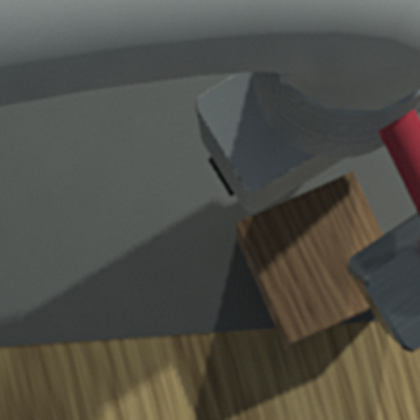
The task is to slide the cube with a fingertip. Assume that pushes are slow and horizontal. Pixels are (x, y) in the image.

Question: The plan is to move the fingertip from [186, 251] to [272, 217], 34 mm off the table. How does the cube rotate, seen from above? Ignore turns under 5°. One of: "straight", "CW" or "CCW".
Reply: CW
